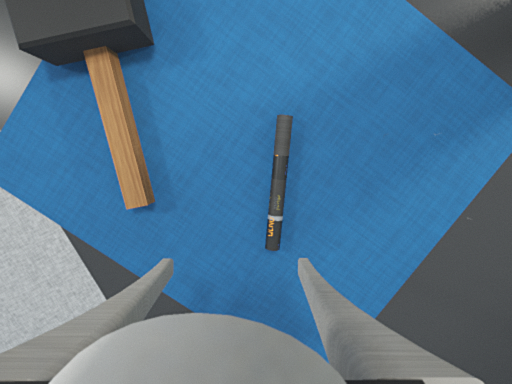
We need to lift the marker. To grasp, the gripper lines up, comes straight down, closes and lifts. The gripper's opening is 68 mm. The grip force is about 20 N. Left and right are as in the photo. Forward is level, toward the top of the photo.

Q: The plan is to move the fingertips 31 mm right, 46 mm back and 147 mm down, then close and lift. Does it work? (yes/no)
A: no
